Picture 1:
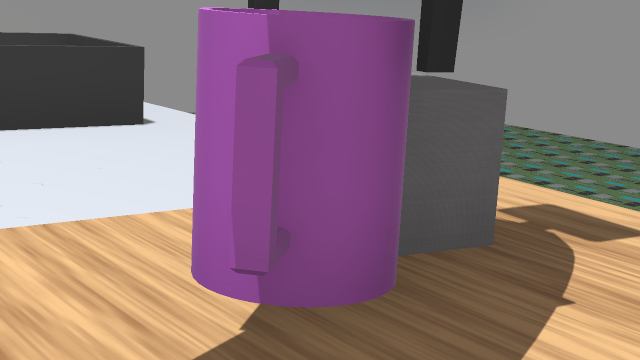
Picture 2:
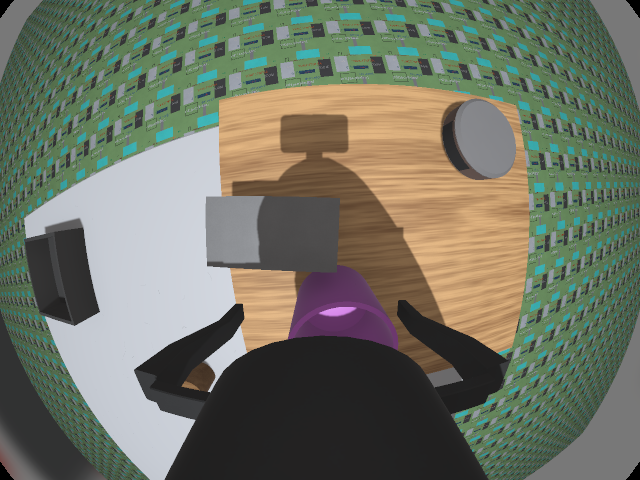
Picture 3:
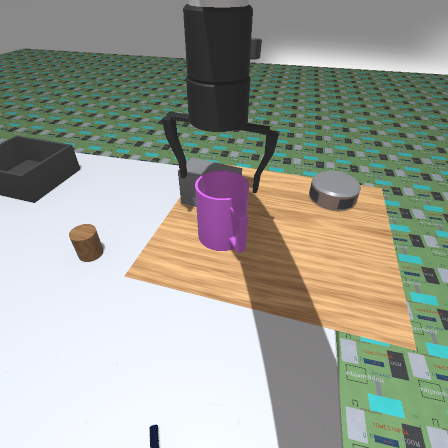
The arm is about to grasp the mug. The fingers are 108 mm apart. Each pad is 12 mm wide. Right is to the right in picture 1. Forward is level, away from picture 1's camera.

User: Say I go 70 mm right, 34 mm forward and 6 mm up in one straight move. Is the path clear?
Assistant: Yes.
